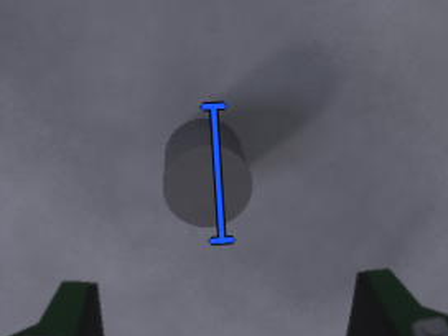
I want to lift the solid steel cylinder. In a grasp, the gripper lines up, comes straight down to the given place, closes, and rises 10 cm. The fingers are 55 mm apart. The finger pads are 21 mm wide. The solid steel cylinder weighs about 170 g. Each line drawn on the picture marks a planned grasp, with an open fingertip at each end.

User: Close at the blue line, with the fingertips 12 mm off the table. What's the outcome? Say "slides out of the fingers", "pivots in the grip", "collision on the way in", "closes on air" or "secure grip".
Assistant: secure grip
